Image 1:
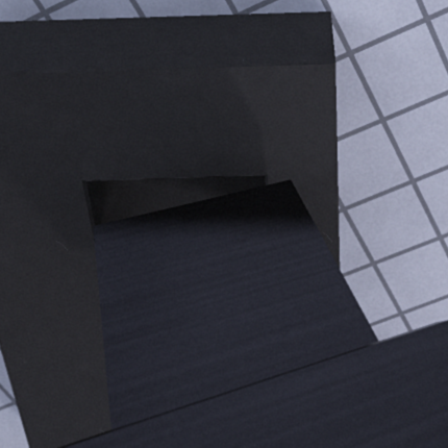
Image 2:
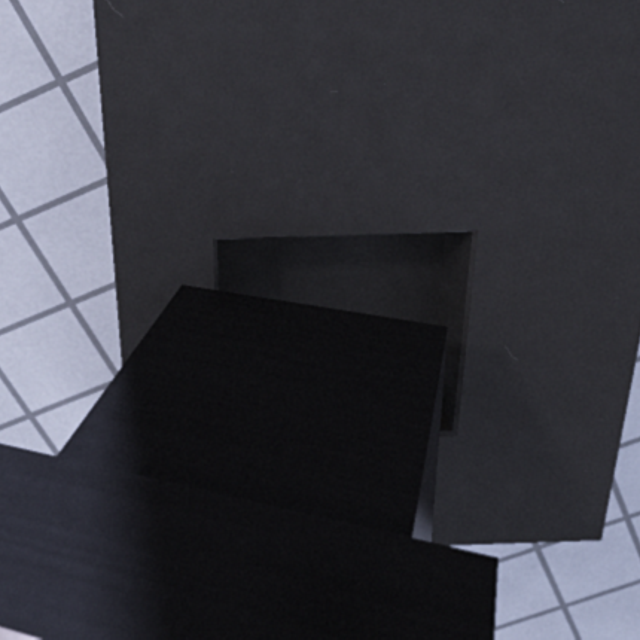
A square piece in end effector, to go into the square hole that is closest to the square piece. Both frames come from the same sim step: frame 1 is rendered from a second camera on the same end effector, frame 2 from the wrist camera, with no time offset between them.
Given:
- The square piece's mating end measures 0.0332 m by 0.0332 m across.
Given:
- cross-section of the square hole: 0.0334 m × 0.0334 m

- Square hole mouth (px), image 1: (184,252)
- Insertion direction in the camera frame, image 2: [-0.02, -0.39, 0.92]
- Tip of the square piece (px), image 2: (306,419)
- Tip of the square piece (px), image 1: (205,274)
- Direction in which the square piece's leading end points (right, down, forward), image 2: [0.32, -0.30, 0.90]
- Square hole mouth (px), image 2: (341,342)
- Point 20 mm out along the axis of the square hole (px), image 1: (163,329)
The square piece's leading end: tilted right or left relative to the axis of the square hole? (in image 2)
Right
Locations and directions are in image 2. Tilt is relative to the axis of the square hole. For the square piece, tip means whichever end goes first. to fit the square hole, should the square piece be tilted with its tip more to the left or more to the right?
left
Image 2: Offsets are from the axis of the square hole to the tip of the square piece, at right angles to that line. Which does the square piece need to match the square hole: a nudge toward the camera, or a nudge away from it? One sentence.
It needs a nudge toward the camera.
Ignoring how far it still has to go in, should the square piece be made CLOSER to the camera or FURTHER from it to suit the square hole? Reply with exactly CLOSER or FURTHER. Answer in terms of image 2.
CLOSER
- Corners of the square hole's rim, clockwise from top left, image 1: (85,182), (264,176), (274,316), (112,321)
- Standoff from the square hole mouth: 10.7 mm
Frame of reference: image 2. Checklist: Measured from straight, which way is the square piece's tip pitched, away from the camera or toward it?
The tip is pitched 9° away from the camera.
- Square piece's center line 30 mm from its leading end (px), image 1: (249,422)
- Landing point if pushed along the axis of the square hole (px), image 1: (214,237)
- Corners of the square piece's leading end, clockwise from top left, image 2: (181,284), (447,326), (430,553), (187,496)
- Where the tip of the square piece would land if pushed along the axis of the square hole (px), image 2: (297,364)
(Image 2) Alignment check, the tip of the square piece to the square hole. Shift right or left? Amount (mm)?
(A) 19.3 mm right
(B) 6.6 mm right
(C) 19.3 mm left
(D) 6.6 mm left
B
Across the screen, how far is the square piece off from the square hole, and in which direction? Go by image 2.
6.6 mm to the left
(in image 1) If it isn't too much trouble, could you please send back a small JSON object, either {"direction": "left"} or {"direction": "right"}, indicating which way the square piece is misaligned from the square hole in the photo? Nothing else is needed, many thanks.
{"direction": "right"}
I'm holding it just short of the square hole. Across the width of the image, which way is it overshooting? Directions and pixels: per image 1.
To the right.
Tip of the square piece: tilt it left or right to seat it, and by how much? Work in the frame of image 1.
Right by 20°
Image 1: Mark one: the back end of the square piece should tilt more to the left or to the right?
left
